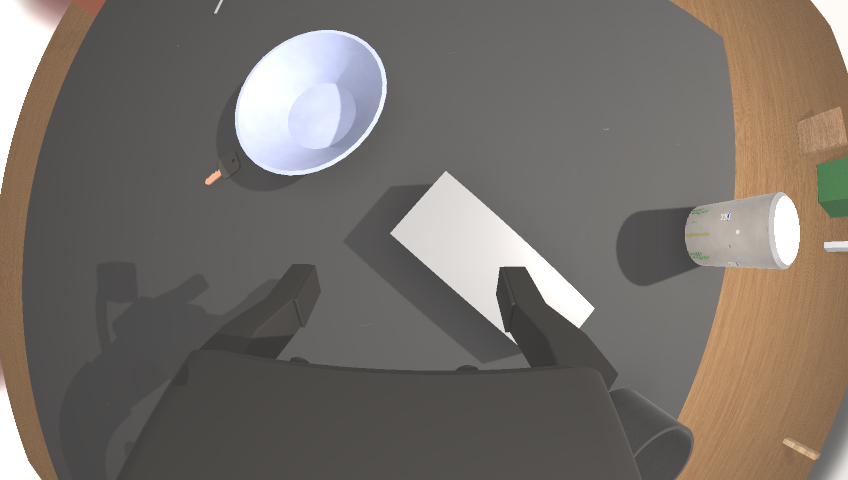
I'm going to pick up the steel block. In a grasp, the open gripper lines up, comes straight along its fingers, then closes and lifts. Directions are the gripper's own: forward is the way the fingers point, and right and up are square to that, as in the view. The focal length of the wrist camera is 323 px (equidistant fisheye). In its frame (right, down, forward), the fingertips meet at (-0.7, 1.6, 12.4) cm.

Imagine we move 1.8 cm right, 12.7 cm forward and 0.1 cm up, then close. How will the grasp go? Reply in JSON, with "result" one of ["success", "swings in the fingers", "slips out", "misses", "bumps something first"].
{"result": "slips out"}
